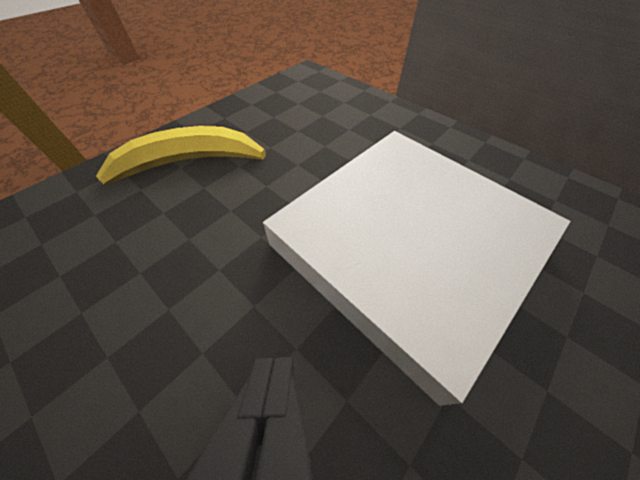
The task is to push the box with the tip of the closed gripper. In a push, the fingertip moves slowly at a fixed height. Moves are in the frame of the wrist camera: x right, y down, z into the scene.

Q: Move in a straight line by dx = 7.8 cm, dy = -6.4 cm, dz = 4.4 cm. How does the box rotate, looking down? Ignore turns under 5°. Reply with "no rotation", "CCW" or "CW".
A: no rotation

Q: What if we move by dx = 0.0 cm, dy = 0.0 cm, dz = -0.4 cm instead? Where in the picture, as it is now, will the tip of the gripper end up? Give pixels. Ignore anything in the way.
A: [273, 373]

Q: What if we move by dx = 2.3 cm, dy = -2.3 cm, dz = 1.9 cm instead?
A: [319, 316]
